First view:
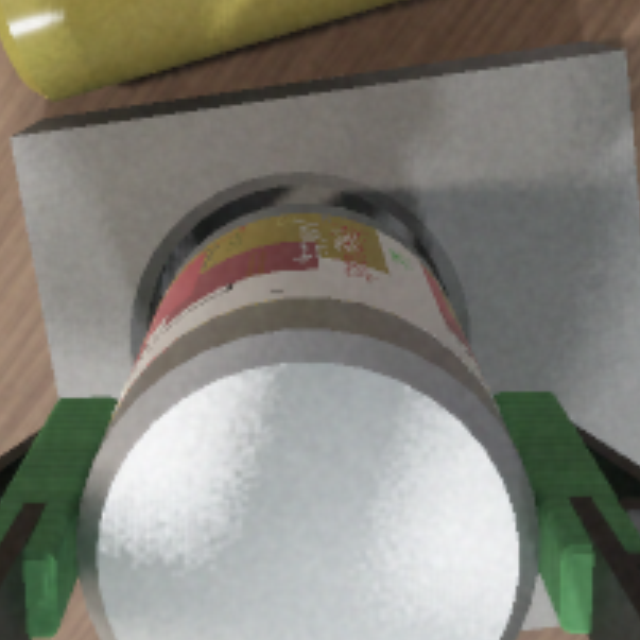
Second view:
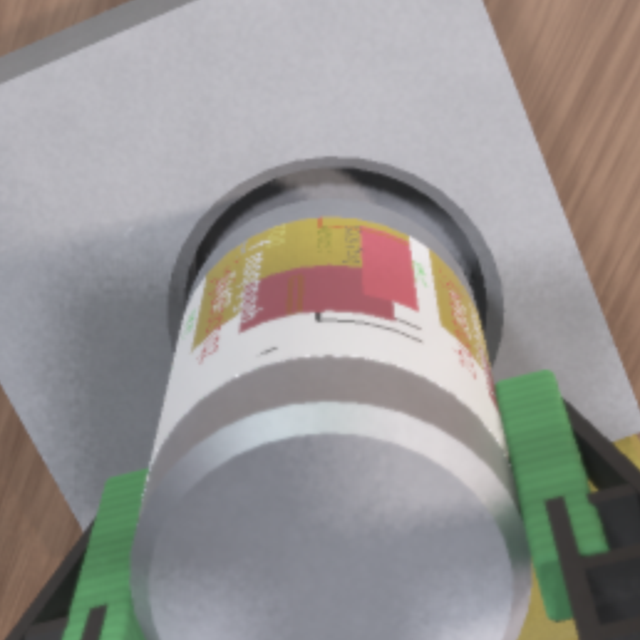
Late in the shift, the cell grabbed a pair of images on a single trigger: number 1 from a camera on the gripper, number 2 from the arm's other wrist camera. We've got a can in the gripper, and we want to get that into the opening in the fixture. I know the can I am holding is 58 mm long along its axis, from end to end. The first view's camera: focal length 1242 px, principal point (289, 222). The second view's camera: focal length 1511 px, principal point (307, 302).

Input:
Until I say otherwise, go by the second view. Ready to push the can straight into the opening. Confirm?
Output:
Yes. It's lined up and straight, so slide it straight in.
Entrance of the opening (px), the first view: (299, 340)
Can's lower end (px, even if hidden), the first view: (304, 347)
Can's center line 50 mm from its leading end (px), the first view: (307, 518)
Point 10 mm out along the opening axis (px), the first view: (300, 363)
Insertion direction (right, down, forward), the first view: [0.00, -0.19, 0.98]
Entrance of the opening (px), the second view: (335, 317)
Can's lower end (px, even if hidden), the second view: (331, 332)
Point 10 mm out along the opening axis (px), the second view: (334, 350)
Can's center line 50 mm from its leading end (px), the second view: (330, 544)
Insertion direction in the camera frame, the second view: [0.02, -0.40, 0.92]
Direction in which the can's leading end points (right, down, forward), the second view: [0.02, -0.39, 0.92]
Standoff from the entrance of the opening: 4 mm
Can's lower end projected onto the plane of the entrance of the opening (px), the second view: (331, 320)
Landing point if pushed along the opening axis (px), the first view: (304, 338)
